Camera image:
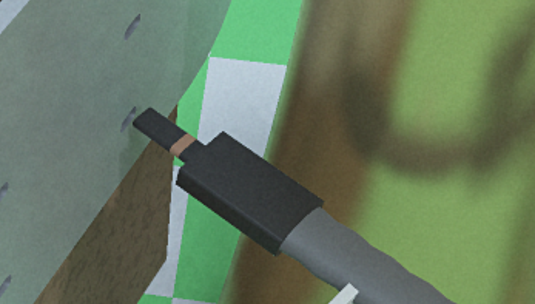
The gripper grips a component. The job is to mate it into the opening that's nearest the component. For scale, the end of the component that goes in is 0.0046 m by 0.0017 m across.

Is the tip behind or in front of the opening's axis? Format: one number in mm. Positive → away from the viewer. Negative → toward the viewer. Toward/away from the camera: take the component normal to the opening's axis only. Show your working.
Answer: Tip at (141, 116), opening at (128, 119)
Gap along the axis ≈ 1.4 mm
Pushed straight in, it lands at (133, 113)
Its miss has a component of 2.2 px away from the viewer
Scale that way ≈ 2.01 px/mm
Offset = 2.2 / 2.01 = 1.1 mm
=> 1.1

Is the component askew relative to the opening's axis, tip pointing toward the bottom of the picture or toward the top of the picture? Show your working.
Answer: Tip at (141, 116)
30 mm back along its center line: (301, 229)
If it were straight, that would be at (327, 187)
The difference has a component of 48.1 px toward the bottom of the picture
At about 6.94 px/mm, that's 48.1 / 6.94 = 6.9 mm
Its back end leans asin(6.9 / 30) = 13° that way, so its tip points toward the top of the picture
=> up

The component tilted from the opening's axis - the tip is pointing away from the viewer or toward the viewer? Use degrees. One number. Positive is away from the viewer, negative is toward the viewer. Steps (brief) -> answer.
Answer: If it were straight, the component would be seen about 73° from end-on
It's seen about 69° from end-on
Its back end leans 73 - 69 = 4° toward the viewer, so its tip points away from the viewer
=> 4

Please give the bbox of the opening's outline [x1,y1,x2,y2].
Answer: [120, 106, 136, 132]

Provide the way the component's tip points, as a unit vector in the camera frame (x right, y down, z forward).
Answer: [-0.73, -0.53, 0.43]
